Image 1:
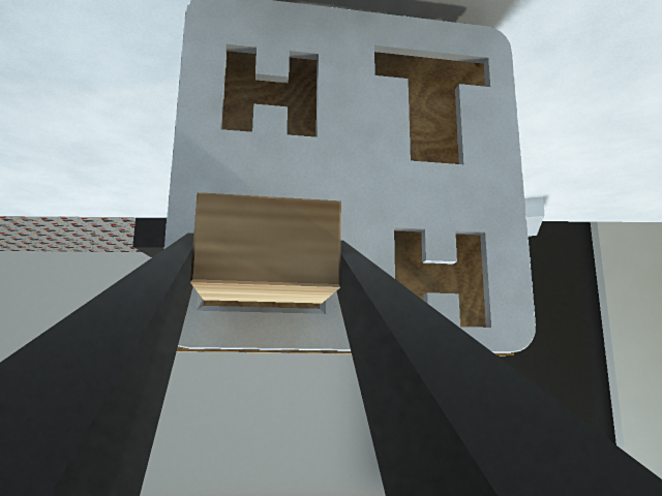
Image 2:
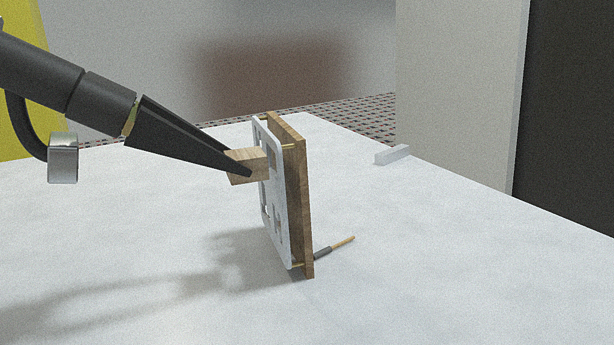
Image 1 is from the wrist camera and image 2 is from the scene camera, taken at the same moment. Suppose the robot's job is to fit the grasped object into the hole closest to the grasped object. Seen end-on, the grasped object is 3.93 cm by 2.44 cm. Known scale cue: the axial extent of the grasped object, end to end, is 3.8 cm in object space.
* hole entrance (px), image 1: [264, 270]
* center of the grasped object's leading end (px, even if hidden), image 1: [265, 266]
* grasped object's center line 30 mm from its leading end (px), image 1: [268, 246]
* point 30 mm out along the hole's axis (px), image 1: [266, 252]
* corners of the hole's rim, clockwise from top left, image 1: [207, 232], [321, 238], [320, 308], [202, 305]
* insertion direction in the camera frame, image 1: [-0.16, 0.23, 0.96]
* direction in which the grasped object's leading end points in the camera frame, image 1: [-0.16, 0.23, 0.96]
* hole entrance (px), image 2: [271, 161]
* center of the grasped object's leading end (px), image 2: [264, 162]
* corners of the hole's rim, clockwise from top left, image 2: [266, 143], [274, 154], [277, 179], [268, 166]
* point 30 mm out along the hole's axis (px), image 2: [242, 165]
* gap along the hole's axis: 7 mm
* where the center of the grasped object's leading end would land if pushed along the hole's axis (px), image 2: [271, 161]
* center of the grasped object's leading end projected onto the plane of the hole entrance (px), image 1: [264, 270]

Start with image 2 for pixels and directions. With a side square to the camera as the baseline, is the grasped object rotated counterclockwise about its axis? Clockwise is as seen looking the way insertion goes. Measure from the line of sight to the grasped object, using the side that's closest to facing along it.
no

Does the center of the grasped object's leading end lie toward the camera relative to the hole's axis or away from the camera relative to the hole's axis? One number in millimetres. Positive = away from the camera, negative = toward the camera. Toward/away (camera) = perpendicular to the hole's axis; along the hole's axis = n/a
0

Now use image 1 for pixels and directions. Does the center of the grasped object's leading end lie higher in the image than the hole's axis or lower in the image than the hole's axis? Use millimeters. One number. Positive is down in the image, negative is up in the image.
0

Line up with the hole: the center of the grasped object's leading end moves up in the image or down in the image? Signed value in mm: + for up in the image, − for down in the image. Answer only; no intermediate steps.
0
